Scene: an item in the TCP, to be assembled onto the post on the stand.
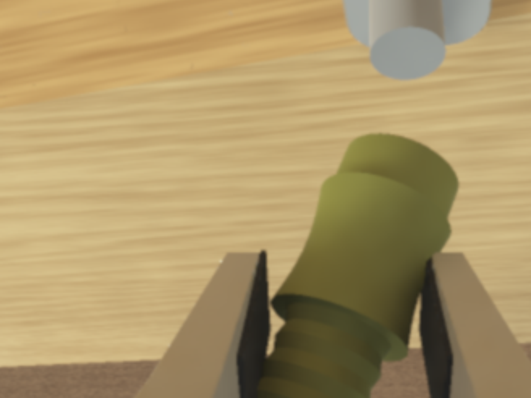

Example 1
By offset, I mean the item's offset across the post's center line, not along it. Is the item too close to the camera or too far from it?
Too far
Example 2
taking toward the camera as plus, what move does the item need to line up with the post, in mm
+4 mm
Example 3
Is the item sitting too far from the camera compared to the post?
Yes
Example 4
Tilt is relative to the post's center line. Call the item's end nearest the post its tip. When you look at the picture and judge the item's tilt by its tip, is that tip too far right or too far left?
The tip is too far right.
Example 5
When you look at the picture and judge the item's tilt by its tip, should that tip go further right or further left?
The tip should go further left.
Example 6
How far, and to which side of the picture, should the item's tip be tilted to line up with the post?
21° to the left
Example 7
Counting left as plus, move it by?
-2 mm
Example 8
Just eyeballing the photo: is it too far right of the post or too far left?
It's too far left.
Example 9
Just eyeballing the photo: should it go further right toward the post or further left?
It should go further right.
